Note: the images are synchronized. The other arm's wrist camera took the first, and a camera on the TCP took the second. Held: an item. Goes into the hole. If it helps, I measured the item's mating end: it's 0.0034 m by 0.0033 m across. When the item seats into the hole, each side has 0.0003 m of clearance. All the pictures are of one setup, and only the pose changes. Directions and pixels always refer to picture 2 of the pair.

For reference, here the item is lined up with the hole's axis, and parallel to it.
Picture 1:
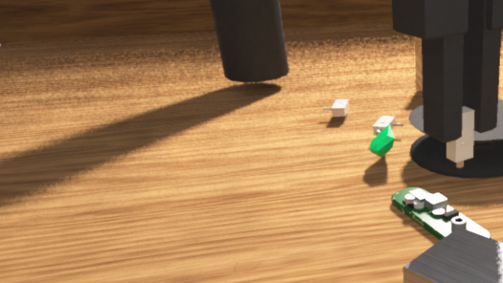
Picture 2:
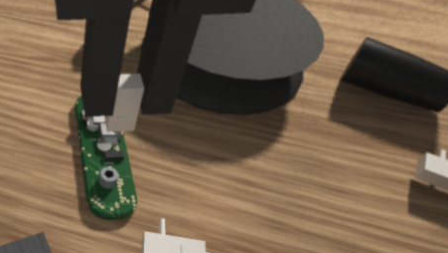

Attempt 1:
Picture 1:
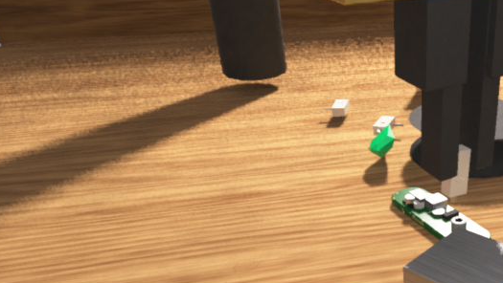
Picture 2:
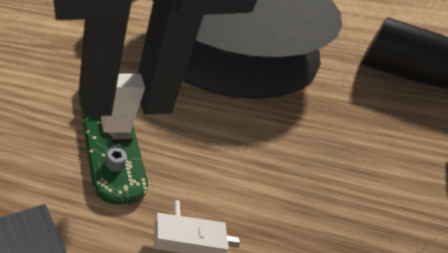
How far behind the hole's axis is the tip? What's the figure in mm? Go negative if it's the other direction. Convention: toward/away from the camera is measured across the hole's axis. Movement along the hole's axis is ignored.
1.2
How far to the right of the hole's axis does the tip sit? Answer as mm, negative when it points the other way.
-2.8
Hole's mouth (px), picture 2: [116, 154]
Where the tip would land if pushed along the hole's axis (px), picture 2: [110, 151]

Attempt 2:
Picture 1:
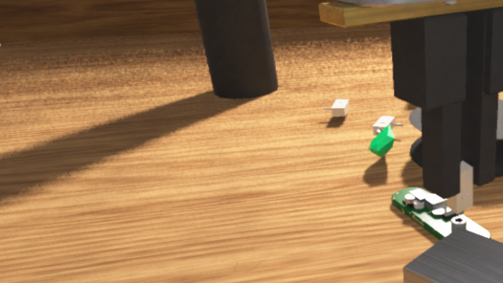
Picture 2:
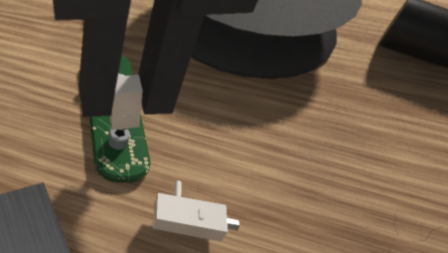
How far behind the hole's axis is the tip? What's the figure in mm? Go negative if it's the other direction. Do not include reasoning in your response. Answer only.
0.7
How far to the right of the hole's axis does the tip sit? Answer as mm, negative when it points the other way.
1.1
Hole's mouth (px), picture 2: [119, 132]
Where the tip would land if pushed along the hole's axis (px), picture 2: [122, 132]

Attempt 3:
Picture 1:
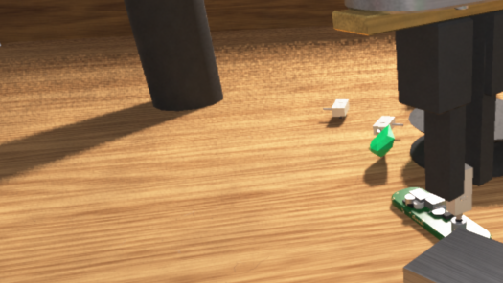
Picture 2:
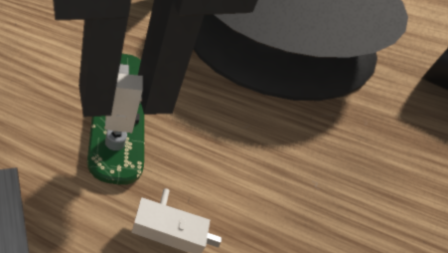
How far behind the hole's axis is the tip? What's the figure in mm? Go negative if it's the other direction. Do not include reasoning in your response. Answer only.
0.2
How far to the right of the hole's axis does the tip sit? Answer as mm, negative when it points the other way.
0.0
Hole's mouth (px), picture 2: [116, 133]
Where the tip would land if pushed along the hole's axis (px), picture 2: [116, 133]

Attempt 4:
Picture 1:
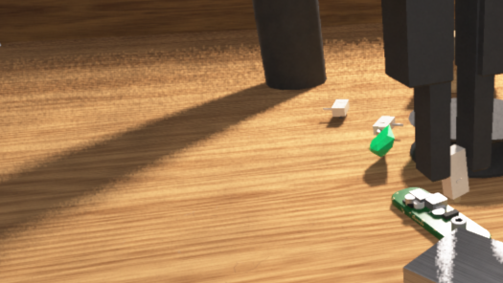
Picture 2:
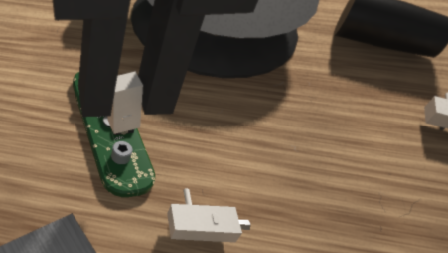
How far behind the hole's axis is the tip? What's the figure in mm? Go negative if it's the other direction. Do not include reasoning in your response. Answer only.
-0.4
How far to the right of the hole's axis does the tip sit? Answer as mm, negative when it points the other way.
-1.0
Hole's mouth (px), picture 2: [122, 148]
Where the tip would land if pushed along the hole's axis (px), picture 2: [120, 148]
